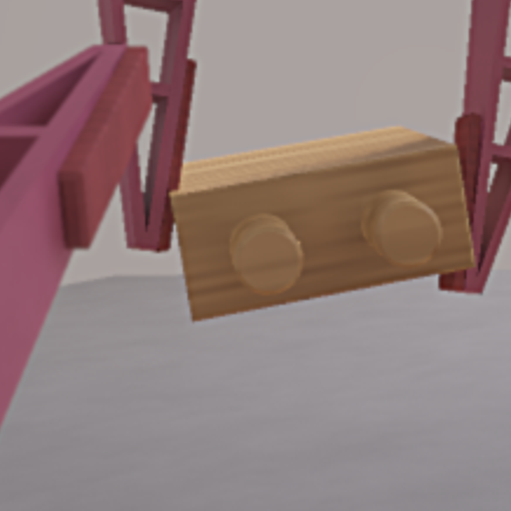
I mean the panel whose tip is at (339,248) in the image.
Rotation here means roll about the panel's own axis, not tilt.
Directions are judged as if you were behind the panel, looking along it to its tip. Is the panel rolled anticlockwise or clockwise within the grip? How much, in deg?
20° clockwise

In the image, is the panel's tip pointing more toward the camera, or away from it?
toward

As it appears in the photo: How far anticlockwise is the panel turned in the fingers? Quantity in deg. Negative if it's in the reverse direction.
+20

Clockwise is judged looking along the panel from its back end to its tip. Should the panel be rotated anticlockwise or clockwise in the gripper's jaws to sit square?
anticlockwise
